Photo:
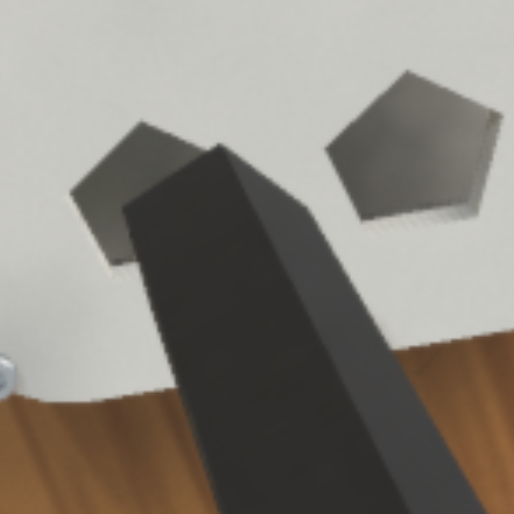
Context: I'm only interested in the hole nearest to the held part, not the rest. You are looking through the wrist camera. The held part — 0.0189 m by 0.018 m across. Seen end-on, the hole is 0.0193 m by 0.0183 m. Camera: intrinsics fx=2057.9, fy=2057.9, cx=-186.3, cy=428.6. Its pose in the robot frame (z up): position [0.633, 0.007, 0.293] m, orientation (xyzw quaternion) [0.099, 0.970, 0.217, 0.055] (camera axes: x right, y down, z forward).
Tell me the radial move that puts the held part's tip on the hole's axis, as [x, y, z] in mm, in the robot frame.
[4.7, 3.0, 0.0]

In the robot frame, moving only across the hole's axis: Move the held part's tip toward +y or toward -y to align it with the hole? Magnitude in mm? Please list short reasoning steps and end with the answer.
Move to the right ≈ -5.0 mm, along [-0.99, -0.11, 0.00]
Move further from the camera ≈ 2.4 mm, along [-0.11, 0.99, 0.00]
y: -5.0 × -0.11 + 2.4 × 0.99 = 2.9 mm
=> +y, 2.9 mm

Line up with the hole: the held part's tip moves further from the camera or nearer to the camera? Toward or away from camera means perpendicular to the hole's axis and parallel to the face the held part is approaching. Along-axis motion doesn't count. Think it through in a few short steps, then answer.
Tip at [212, 235], hole at [154, 206]
Gap along the axis ≈ 19.9 mm
Pushed straight in, it lands at [192, 173]
Its miss has a component of 20.4 px nearer to the camera
Scale that way ≈ 8.44 px/mm
Offset = 20.4 / 8.44 = 2.4 mm
=> further

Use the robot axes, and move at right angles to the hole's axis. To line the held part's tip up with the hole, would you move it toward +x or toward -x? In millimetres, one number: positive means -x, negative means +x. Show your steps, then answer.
Move to the right ≈ -5.0 mm, along [-0.99, -0.11, 0.00]
Move further from the camera ≈ 2.4 mm, along [-0.11, 0.99, 0.00]
x: -5.0 × -0.99 + 2.4 × -0.11 = 4.7 mm
=> -4.7

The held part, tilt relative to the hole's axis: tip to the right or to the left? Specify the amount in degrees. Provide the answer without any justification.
left, 2°

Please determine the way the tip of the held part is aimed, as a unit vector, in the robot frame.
[0.04, -0.01, -1.00]

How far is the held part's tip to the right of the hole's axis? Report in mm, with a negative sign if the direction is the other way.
5.0

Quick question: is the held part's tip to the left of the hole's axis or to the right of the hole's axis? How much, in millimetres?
right, 5.0 mm

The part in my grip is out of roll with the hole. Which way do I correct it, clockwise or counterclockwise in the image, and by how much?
Counterclockwise, by 12°.

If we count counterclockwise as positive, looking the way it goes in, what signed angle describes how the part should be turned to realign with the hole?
12°

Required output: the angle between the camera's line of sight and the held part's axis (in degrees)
22°

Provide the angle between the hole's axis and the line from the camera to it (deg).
20°

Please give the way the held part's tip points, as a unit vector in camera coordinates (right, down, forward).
[0.02, -0.43, 0.90]

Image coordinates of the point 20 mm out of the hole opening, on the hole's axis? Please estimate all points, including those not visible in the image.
[171, 270]

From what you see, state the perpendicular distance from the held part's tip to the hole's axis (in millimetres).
5.5 mm
